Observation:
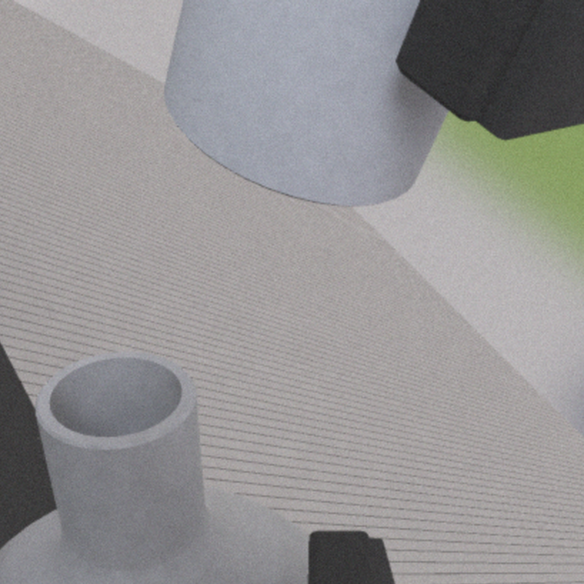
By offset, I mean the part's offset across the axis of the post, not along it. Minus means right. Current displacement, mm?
-18 mm
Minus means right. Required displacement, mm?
18 mm
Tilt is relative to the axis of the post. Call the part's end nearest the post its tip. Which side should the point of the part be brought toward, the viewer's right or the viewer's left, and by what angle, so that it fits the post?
The viewer's right, 16°
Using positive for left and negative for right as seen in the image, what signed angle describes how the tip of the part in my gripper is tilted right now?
16°
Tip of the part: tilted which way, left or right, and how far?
16° to the left
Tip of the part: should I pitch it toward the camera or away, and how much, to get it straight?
Toward, 9°
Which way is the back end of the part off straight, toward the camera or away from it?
Toward the camera, by 9°.
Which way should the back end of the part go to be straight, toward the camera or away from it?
Away from the camera, by 9°.
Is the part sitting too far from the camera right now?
No
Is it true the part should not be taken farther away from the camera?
No
